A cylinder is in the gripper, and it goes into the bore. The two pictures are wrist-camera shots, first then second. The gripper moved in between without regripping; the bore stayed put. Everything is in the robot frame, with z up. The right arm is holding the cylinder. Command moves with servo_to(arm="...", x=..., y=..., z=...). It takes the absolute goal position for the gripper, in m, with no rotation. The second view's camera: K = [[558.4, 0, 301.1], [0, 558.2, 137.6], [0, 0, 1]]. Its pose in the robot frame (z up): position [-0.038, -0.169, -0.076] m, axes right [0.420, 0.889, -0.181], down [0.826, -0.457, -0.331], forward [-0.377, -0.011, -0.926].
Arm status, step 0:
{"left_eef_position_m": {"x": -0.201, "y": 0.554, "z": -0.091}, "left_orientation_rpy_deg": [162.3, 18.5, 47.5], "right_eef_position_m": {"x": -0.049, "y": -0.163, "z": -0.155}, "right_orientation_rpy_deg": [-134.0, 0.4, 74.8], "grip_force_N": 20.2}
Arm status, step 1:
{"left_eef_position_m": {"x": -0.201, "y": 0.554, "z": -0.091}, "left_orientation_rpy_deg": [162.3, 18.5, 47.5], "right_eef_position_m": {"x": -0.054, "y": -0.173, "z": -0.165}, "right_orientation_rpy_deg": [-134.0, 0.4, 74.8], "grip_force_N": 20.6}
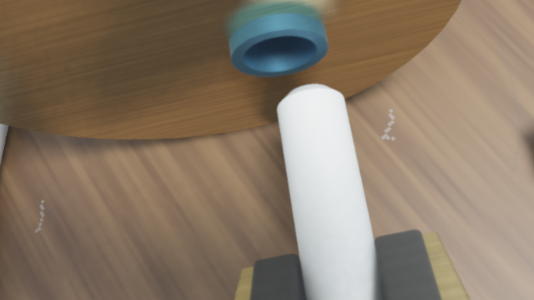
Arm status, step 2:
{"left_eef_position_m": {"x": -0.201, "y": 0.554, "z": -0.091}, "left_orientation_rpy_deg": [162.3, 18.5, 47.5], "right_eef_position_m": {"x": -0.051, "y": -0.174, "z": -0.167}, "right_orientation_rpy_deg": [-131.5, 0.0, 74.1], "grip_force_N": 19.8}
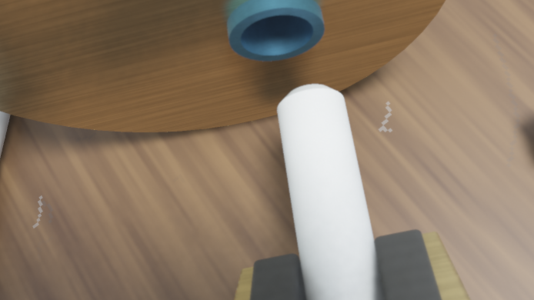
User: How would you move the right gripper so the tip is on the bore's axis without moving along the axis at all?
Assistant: servo_to(arm="right", x=-0.052, y=-0.176, z=-0.158)
